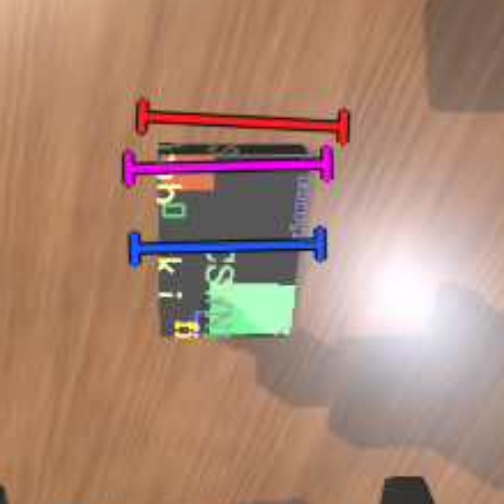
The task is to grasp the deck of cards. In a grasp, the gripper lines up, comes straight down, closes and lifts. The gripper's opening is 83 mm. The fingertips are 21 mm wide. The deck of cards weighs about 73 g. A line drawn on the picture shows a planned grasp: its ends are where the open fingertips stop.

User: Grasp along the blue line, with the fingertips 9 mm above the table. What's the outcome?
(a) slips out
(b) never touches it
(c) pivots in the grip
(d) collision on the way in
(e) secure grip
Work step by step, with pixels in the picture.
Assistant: Open fingertips: (134, 248) and (320, 244)
Way in: clear.
The fingers overlap it by 8 mm from their tips.
Width at the pads: 61 mm
Once gripped, the pads press on it head-on.
Weight: about 73 g
Center of mass: (227, 245), 0 mm horizontally from the middle of where it's gripped
The pads can hold that.
Answer: e
